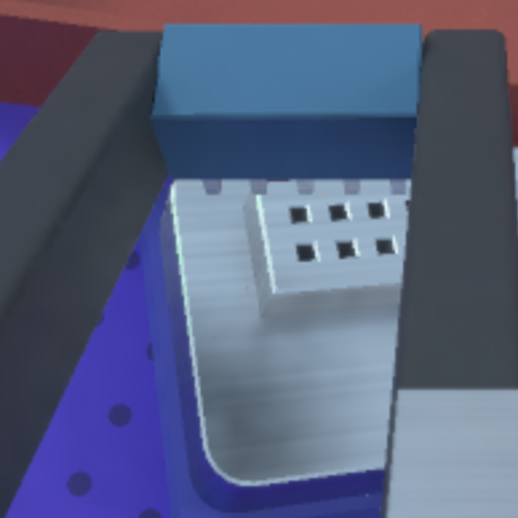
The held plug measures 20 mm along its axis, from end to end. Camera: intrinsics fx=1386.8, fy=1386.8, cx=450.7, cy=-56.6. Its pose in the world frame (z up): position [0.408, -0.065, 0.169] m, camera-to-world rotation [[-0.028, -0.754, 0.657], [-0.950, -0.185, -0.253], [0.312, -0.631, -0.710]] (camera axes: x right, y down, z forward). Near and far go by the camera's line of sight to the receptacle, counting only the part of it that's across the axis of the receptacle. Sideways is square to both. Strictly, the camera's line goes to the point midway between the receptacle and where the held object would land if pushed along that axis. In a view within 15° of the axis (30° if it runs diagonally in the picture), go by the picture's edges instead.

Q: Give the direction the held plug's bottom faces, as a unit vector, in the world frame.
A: [0.05, -0.33, -0.94]

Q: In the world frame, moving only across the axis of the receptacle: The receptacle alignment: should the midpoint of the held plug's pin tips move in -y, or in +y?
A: -y

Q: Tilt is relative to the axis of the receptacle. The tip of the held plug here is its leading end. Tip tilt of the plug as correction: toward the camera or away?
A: As correction, the tip should be tilted 10° toward the camera.

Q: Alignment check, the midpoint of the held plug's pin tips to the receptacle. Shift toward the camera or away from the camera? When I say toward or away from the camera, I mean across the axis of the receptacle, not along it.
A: Away

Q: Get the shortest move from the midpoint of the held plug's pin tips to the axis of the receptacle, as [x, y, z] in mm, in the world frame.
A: [4.2, -13.5, 0.0]

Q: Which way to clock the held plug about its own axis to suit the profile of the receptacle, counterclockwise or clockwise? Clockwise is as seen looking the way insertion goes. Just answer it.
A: Counterclockwise

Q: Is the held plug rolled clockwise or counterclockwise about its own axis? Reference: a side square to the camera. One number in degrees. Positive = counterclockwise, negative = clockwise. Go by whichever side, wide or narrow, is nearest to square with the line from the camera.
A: -14

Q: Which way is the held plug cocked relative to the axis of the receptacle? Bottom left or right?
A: Right

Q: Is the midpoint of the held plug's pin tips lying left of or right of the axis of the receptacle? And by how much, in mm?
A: Left, 10.9 mm
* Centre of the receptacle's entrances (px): (382,226)
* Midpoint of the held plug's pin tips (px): (308,168)
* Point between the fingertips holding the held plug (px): (302,89)
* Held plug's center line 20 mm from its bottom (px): (289,70)
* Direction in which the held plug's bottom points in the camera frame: [0.01, 0.62, 0.79]

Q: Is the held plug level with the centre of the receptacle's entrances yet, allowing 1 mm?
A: No
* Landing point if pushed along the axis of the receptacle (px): (273,242)
